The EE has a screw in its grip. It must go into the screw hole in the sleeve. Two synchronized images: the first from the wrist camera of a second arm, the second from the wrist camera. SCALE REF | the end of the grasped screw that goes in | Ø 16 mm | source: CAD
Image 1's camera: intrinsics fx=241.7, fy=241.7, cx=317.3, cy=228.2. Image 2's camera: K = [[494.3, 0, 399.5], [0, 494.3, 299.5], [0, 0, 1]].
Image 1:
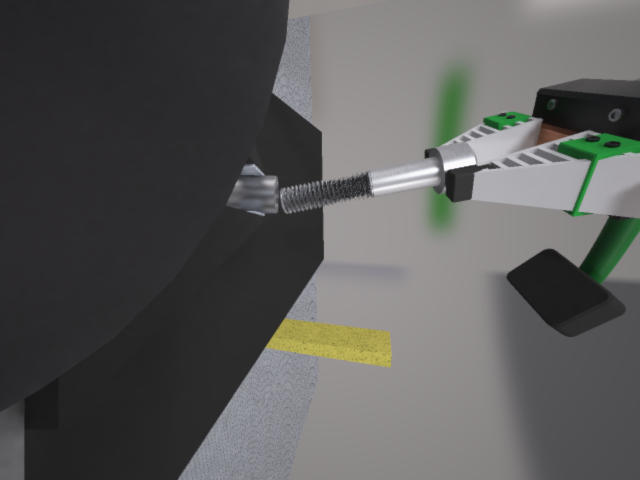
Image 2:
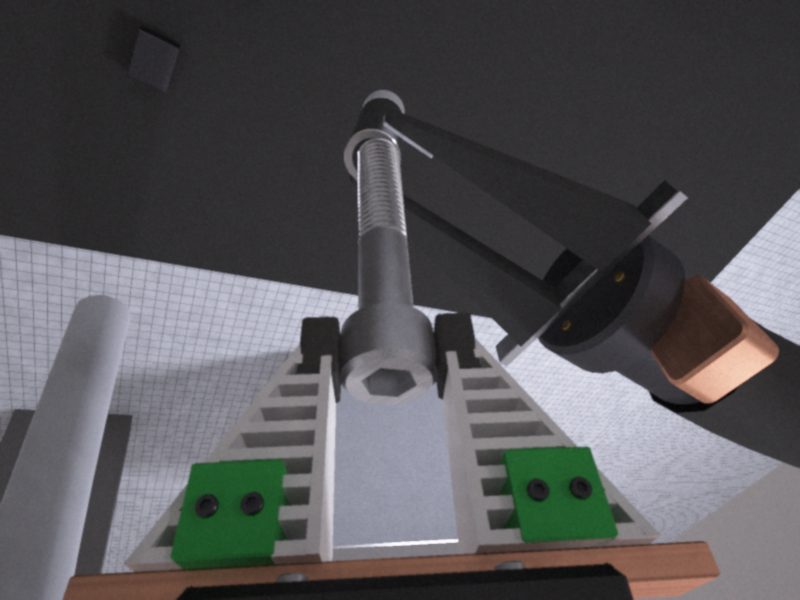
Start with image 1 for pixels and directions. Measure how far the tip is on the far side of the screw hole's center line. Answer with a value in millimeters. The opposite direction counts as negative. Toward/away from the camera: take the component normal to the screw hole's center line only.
-1.3
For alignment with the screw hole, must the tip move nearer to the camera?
no
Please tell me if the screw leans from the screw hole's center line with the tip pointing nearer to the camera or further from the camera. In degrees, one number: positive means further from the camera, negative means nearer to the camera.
11
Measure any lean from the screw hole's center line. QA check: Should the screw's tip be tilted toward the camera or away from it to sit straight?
The tip should be tilted 11° toward the camera.
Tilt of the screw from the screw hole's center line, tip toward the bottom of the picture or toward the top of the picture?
down
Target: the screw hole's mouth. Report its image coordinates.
(276, 194)
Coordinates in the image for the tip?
(284, 201)
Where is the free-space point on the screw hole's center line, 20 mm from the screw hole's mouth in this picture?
(310, 195)
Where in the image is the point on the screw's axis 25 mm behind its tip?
(324, 193)
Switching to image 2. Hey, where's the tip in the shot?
(378, 155)
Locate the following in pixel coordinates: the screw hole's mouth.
(372, 158)
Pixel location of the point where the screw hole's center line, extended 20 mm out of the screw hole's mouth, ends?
(368, 175)
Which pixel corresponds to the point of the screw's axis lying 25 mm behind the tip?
(380, 194)
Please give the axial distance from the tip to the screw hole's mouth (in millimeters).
4.5 mm
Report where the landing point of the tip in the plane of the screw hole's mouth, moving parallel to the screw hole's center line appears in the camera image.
(379, 151)
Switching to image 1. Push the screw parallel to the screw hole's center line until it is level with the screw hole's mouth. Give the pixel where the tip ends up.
(276, 201)
